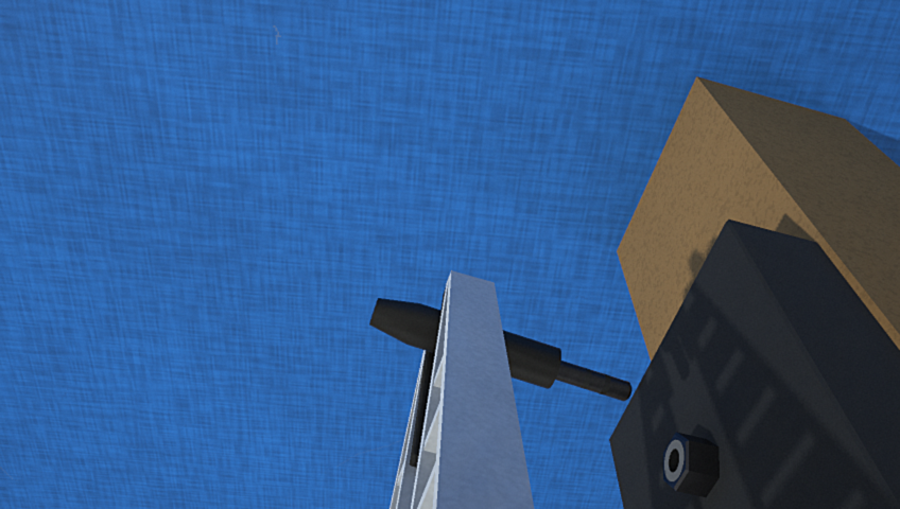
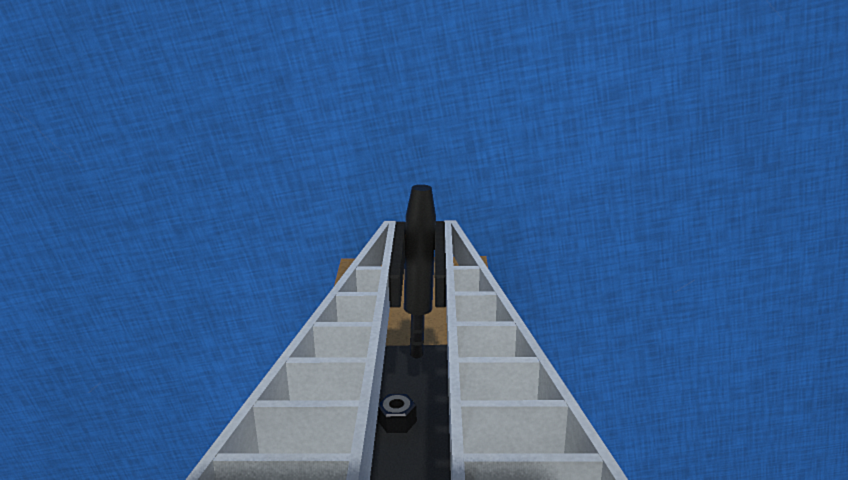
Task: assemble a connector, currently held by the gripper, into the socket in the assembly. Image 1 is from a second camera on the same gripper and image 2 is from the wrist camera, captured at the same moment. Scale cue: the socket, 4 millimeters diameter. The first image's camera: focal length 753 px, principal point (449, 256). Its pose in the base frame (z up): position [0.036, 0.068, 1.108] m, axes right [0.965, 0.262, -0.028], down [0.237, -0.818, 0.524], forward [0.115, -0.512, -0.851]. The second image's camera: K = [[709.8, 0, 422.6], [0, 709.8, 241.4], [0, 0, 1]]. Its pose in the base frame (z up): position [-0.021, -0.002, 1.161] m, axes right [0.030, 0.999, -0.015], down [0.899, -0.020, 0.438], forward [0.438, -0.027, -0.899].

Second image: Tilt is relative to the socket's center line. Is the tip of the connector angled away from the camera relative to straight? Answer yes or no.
no

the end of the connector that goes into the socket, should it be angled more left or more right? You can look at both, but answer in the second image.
right

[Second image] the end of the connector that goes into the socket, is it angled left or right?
left

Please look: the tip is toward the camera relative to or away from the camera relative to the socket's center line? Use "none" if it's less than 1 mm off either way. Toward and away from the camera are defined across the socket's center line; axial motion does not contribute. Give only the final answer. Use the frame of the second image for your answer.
Away

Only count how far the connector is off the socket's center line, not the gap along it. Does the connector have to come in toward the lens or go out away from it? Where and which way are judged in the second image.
in
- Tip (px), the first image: (628, 392)
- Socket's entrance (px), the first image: (674, 460)
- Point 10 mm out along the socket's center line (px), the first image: (618, 448)
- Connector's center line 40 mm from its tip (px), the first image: (408, 322)
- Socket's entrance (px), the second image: (396, 403)
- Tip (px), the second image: (416, 355)
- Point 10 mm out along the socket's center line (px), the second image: (394, 371)
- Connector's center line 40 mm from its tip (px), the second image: (421, 211)
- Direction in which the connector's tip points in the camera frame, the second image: [-0.03, 0.92, 0.39]
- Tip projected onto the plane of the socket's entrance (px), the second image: (417, 382)
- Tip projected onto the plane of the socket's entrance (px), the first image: (675, 403)

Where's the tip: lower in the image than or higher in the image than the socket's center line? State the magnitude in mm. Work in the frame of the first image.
Higher, 9.5 mm

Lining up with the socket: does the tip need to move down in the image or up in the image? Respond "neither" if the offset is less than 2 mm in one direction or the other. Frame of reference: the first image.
Down
